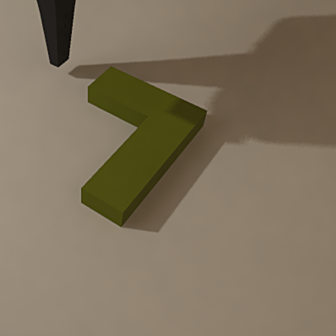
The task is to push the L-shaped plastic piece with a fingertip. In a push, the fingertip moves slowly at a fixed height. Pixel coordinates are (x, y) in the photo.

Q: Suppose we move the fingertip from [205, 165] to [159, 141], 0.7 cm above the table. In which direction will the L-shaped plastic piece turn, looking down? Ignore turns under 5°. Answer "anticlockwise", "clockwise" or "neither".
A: neither

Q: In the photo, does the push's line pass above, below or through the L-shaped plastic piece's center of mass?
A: Through it

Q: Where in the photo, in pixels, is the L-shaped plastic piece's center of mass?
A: [140, 134]

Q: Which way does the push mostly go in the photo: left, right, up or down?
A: left
